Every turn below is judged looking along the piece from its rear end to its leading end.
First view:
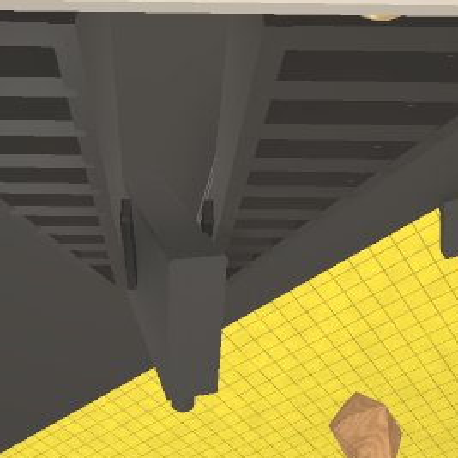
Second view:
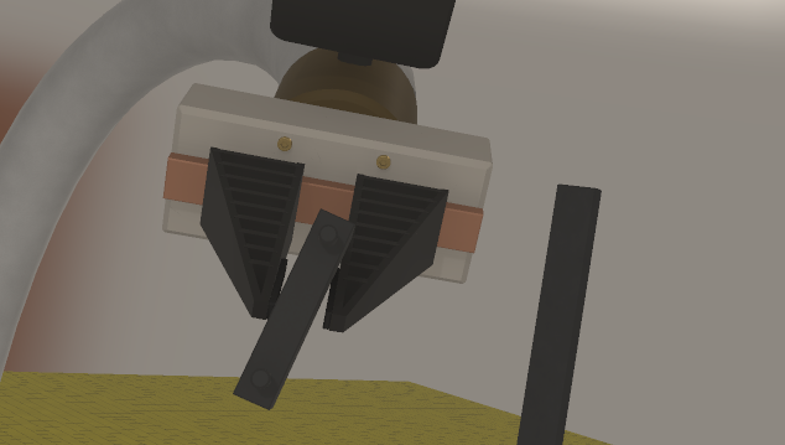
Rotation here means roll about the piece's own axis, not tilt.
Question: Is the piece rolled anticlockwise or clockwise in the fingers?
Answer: anticlockwise

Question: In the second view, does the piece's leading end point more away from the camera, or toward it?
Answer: toward

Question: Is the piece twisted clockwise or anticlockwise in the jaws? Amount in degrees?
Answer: anticlockwise, 14°
